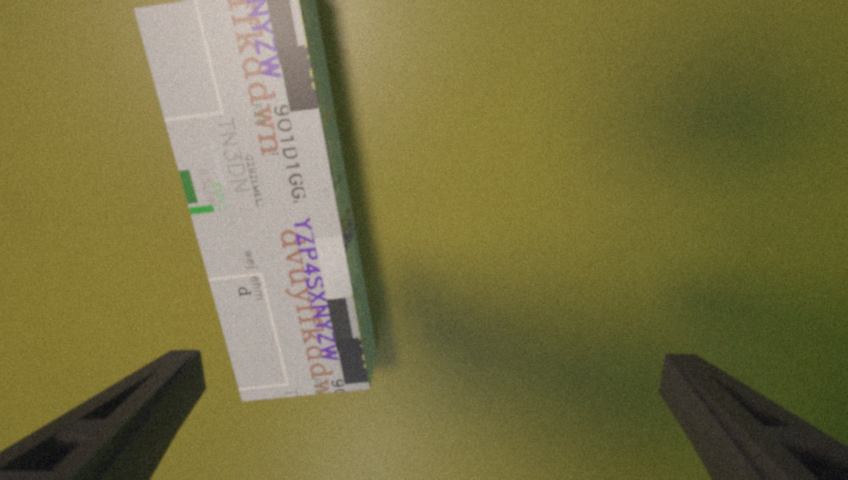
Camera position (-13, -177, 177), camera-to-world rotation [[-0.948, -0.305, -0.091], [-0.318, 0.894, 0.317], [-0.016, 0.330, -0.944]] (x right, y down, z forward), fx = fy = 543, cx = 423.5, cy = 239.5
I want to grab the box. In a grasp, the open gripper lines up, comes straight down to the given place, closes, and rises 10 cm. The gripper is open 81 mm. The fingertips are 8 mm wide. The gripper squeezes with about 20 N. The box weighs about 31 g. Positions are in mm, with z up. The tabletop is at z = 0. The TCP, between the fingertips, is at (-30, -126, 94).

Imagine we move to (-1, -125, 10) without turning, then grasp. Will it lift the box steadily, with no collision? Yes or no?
No
